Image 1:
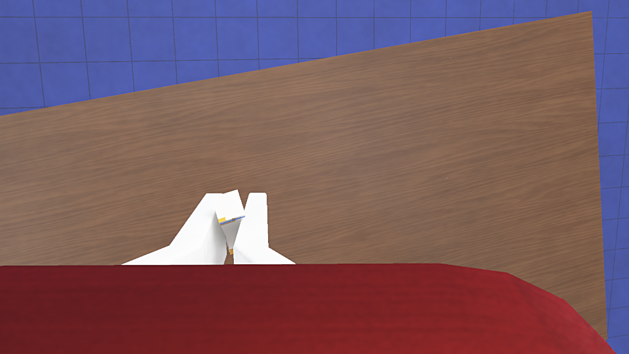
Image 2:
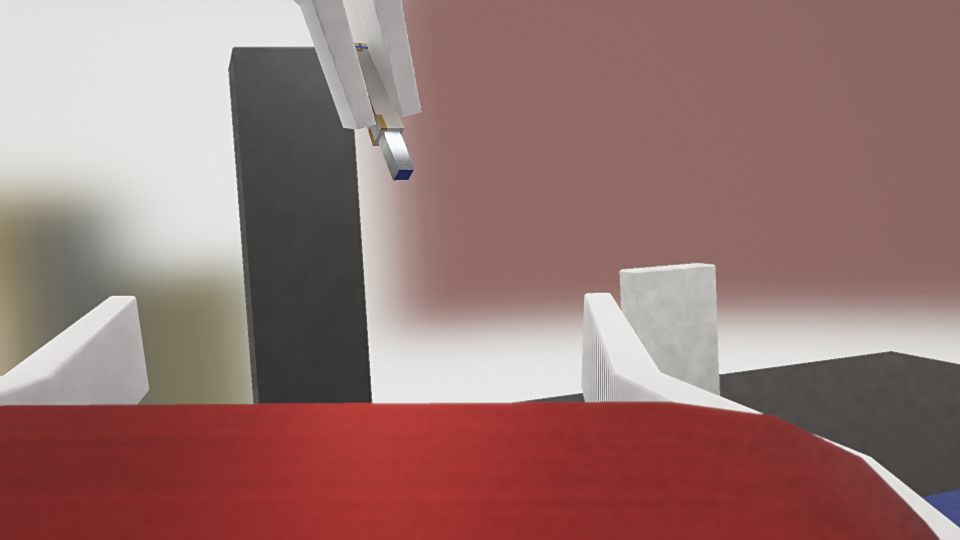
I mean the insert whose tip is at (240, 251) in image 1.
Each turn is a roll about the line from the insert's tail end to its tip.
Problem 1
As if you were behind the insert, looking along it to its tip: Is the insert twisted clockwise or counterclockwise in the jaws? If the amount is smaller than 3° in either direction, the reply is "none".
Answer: Counterclockwise
